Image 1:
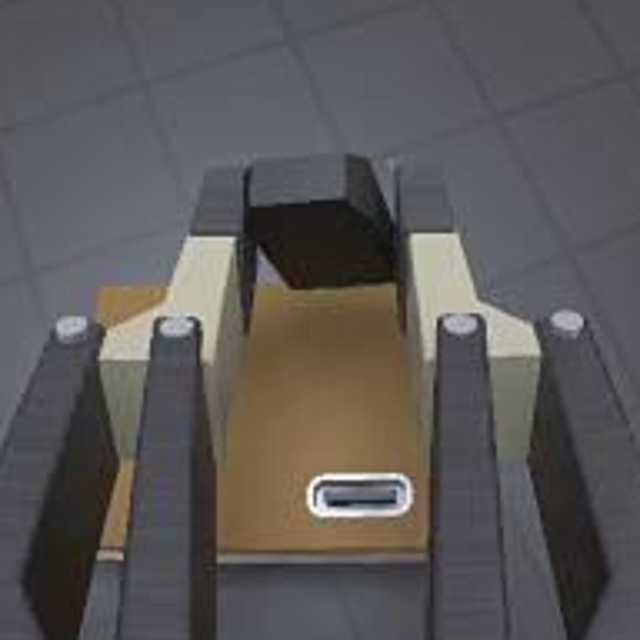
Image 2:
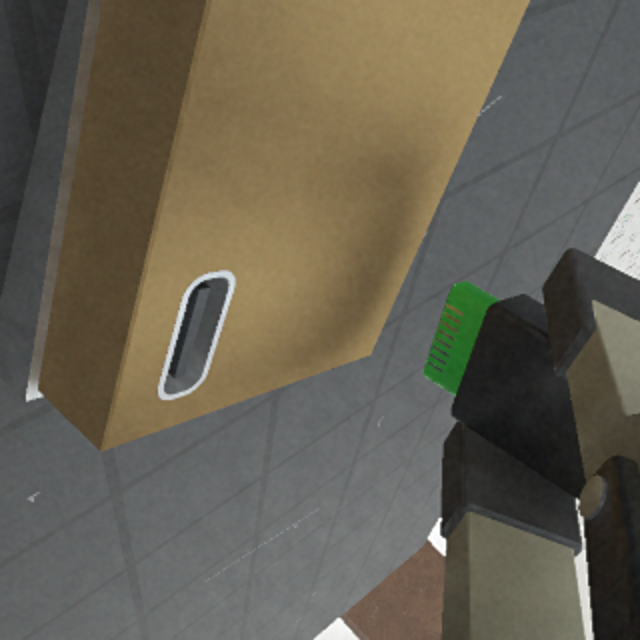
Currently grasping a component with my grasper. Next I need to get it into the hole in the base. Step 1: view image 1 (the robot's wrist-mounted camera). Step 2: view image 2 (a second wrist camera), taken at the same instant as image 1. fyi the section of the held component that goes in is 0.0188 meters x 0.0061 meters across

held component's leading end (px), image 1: (351, 275)
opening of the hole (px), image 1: (359, 495)
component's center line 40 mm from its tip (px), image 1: (307, 196)
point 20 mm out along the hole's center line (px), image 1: (355, 479)
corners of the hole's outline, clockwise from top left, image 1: (312, 480), (406, 477), (407, 510), (312, 512)
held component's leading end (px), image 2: (444, 329)
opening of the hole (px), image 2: (195, 337)
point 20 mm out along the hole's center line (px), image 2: (298, 428)
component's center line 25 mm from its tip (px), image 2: (561, 401)
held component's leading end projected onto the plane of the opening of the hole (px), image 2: (390, 286)
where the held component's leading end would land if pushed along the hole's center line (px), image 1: (354, 297)
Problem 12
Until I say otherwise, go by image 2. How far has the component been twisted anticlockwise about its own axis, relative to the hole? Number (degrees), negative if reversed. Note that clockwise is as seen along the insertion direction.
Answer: 0
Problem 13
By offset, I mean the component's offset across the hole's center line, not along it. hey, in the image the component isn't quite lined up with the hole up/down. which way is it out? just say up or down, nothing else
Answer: up
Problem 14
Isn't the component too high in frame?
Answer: Yes
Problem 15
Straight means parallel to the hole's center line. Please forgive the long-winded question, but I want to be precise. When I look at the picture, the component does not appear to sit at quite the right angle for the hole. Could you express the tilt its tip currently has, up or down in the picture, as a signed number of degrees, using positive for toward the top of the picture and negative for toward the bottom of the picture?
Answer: -6°
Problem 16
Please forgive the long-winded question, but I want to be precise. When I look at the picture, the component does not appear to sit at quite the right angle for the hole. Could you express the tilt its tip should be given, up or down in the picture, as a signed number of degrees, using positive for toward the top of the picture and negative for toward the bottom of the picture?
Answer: +6°
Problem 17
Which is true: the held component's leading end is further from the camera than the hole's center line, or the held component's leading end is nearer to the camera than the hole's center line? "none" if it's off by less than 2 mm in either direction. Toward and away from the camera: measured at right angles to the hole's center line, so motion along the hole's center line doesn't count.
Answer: further
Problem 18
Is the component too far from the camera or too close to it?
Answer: Too far from the camera, by 36.1 mm.
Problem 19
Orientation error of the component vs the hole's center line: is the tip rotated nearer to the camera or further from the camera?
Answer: further
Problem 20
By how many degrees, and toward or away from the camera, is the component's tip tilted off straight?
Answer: 6 degrees, away from the camera.
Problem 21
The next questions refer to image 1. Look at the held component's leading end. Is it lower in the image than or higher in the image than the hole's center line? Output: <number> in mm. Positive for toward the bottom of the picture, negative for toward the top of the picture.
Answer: -44.1
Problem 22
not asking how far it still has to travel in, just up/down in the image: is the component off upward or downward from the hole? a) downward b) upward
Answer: b
